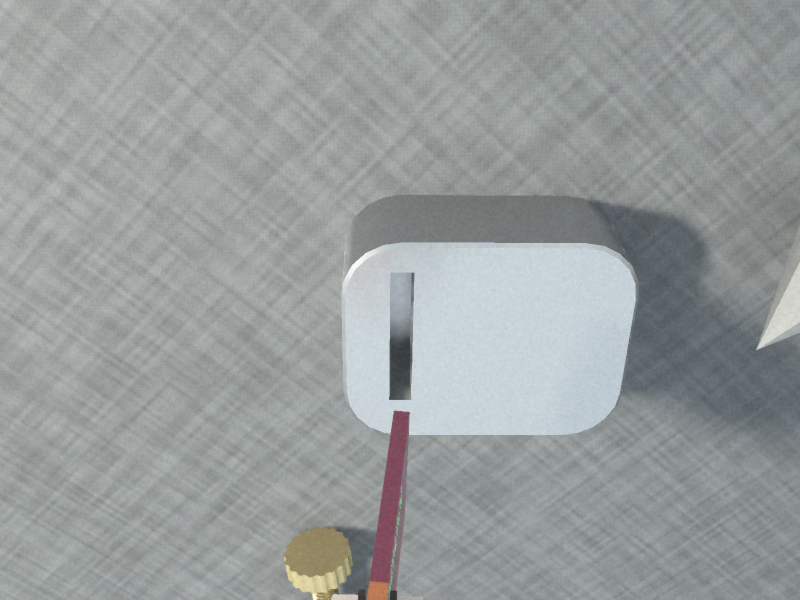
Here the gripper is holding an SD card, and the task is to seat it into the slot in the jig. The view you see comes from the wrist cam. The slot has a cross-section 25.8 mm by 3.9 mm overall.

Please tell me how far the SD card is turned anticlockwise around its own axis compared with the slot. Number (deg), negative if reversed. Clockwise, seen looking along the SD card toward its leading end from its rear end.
-1
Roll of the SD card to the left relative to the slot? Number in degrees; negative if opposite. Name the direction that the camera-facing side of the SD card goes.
-1
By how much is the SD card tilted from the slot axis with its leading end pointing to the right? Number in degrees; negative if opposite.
7
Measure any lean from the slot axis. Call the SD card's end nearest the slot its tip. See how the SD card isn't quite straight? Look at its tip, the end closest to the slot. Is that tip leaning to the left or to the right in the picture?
Right
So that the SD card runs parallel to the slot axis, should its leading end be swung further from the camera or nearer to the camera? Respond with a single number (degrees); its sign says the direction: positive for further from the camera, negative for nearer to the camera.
11
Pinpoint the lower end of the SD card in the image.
(399, 466)
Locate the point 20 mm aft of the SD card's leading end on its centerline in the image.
(382, 597)
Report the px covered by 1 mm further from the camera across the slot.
4.9
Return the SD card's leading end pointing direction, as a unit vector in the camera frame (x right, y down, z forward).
[0.11, -0.67, 0.73]
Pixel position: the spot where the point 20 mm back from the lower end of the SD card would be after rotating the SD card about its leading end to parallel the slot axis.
(402, 578)
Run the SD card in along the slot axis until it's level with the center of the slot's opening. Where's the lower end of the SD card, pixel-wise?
(397, 338)
